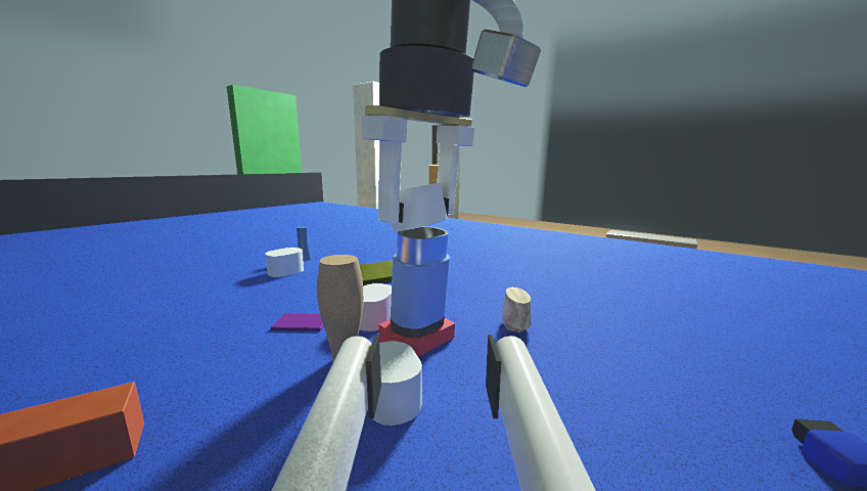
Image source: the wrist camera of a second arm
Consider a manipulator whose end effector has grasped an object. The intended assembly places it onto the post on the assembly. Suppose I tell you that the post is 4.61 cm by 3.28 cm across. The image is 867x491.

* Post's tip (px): (423, 232)
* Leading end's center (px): (420, 224)
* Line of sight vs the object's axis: 85°
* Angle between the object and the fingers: 18°
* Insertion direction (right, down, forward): [-0.07, 0.95, 0.30]
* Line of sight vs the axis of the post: 75°
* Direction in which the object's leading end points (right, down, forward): [0.20, 0.97, 0.15]
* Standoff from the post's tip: 6.4 mm
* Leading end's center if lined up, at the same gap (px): (423, 225)

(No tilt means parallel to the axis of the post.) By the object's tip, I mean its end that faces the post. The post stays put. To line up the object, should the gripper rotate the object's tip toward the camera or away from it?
Rotate the tip 9° away from the camera.

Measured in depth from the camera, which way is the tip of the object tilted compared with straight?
Toward the camera

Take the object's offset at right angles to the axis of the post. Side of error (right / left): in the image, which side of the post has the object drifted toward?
Left

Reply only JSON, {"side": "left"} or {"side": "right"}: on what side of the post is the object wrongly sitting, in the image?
{"side": "left"}

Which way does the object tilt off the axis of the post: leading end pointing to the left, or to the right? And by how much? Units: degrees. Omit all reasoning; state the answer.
Right, 15°
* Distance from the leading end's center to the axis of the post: 2.7 mm
